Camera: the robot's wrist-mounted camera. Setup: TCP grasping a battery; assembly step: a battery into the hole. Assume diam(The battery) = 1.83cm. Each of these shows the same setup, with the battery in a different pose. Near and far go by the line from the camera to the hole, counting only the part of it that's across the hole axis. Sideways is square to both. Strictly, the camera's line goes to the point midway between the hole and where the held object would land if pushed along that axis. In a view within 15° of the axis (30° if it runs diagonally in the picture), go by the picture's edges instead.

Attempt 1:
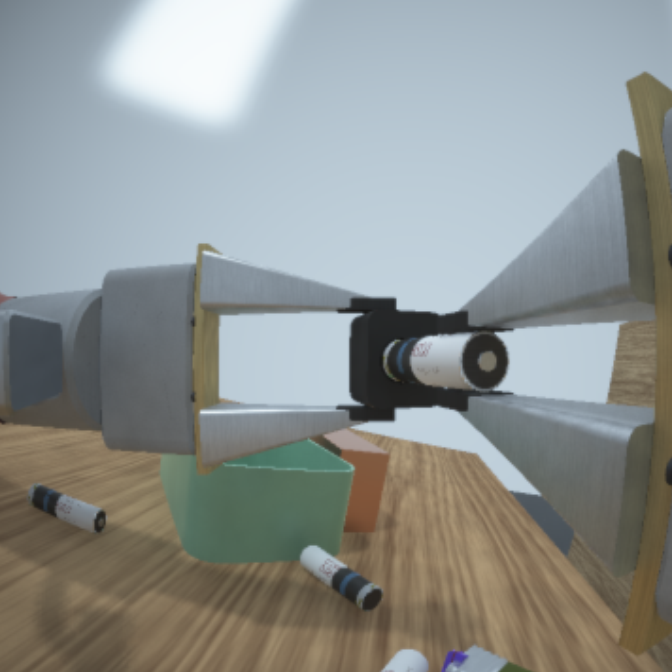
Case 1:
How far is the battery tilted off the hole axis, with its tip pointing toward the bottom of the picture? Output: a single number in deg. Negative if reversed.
0
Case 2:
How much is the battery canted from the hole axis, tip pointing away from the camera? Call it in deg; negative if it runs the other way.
0
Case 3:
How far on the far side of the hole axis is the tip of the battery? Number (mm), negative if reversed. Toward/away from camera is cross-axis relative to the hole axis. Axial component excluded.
0.0
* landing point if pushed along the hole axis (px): (402, 360)

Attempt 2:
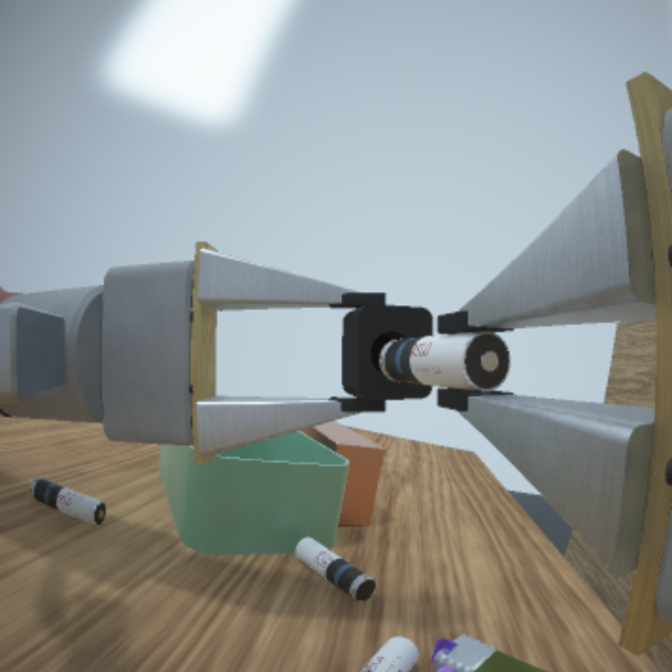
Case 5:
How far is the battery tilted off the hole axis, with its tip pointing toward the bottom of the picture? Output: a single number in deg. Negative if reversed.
0
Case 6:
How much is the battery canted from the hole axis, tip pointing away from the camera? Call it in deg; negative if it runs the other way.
-2
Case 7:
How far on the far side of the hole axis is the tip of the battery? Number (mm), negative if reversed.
0.2
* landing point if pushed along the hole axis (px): (392, 360)

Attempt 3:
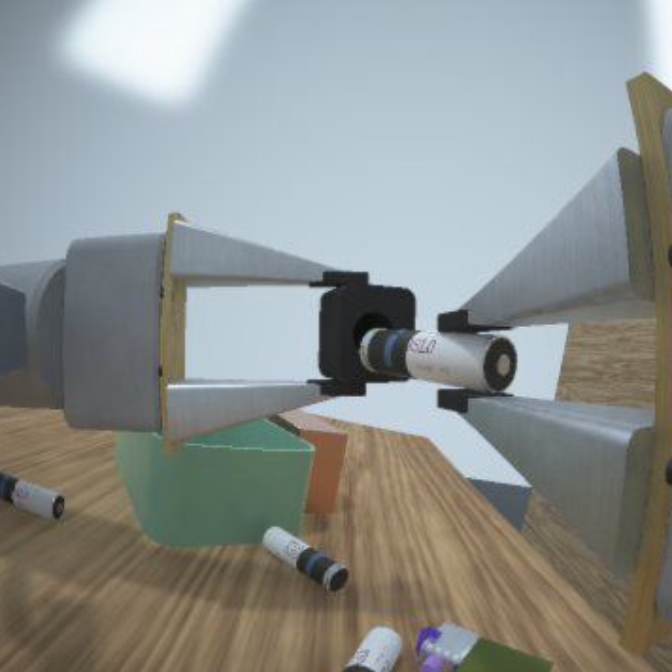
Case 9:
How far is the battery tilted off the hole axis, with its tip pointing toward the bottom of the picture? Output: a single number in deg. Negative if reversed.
-3
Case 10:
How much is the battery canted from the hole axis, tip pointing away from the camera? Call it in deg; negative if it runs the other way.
-9
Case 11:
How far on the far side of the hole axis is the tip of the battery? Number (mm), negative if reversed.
-1.6
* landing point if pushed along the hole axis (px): (370, 350)

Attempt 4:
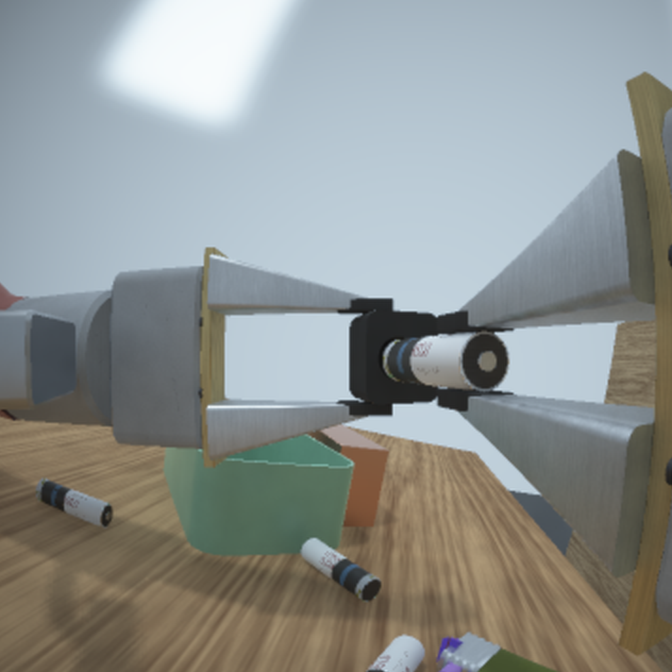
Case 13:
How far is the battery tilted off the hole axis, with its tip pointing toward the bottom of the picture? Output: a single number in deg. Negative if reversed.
0
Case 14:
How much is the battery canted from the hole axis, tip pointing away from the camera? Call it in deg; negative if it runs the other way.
0
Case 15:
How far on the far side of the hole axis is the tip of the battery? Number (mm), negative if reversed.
-2.8
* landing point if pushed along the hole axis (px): (393, 360)

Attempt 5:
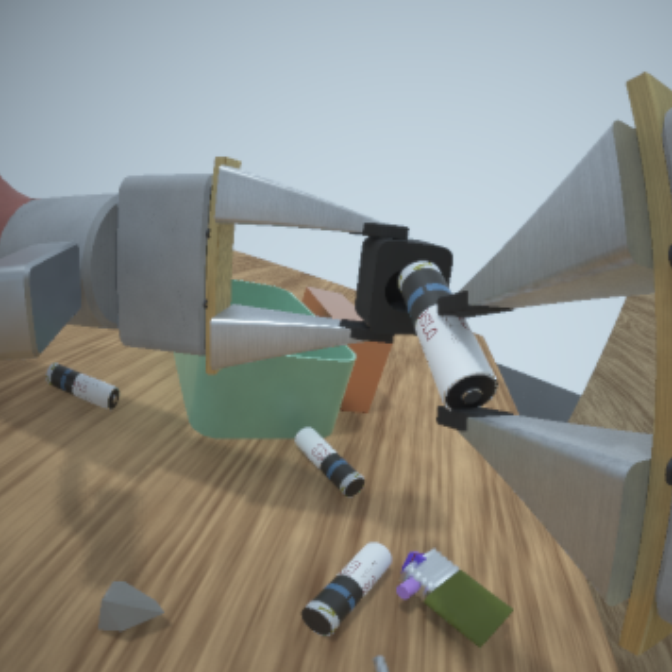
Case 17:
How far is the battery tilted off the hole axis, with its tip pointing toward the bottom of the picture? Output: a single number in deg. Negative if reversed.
-21
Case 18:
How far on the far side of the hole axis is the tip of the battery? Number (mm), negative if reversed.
-3.3
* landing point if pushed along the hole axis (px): (408, 273)

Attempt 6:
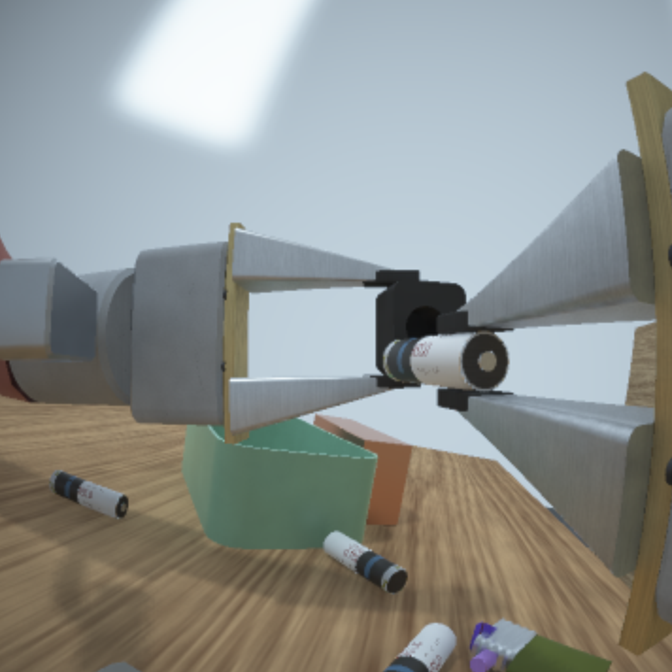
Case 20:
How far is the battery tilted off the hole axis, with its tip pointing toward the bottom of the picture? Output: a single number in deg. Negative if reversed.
-3
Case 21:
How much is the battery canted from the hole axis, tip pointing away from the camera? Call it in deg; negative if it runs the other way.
-2
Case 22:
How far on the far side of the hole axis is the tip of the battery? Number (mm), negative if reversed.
-15.9
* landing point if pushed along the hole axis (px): (400, 360)

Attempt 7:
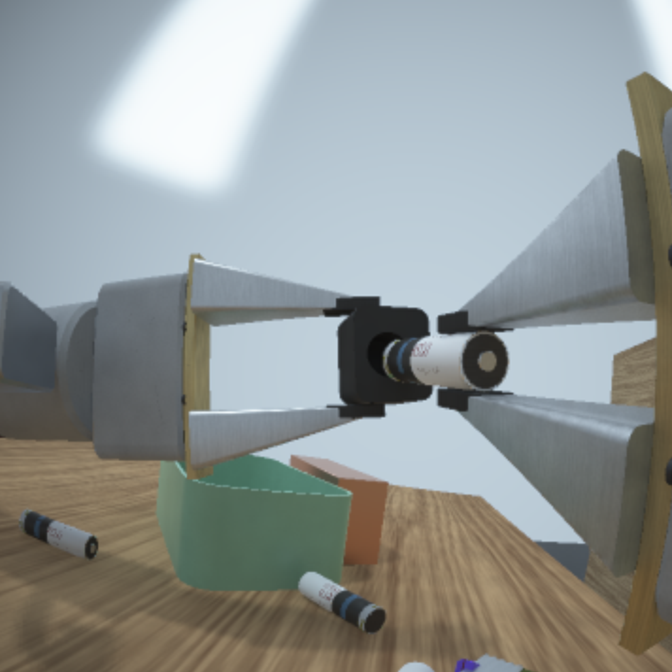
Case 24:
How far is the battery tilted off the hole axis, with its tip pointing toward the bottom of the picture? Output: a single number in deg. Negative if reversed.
-8
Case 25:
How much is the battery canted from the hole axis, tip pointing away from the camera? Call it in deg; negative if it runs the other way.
3
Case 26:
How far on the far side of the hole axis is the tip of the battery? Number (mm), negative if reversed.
3.1
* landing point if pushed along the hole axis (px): (399, 361)

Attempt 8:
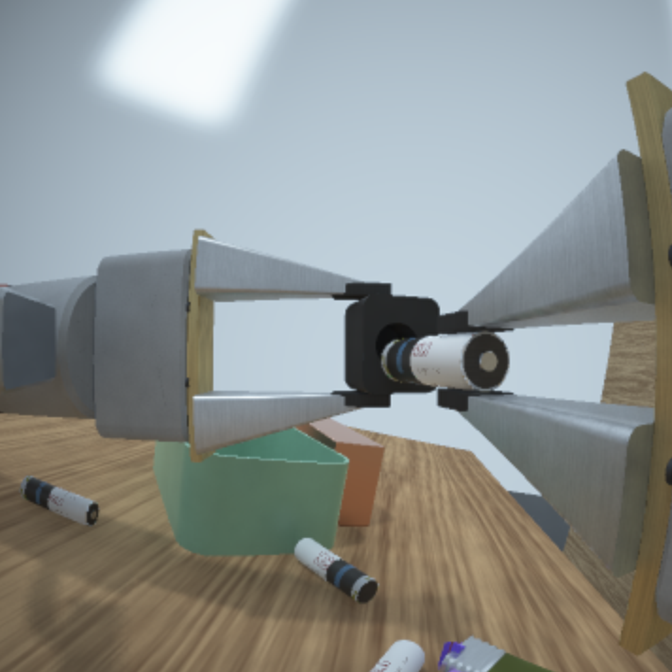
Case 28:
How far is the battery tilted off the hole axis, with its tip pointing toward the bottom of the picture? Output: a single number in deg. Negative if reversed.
0
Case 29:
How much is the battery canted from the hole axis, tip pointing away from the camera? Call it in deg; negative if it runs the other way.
0
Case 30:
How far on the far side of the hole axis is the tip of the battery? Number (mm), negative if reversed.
1.3
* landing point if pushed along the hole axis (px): (400, 360)
